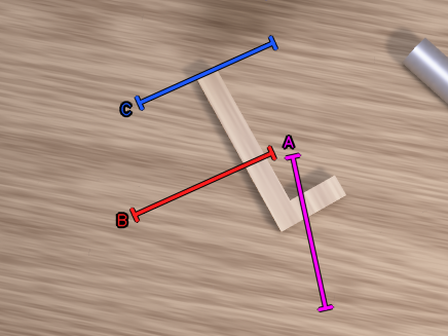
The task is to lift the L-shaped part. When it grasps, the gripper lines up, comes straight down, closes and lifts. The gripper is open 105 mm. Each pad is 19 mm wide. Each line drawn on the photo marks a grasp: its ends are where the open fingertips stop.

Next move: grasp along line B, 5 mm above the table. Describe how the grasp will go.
It's held firmly, and lifts cleanly.
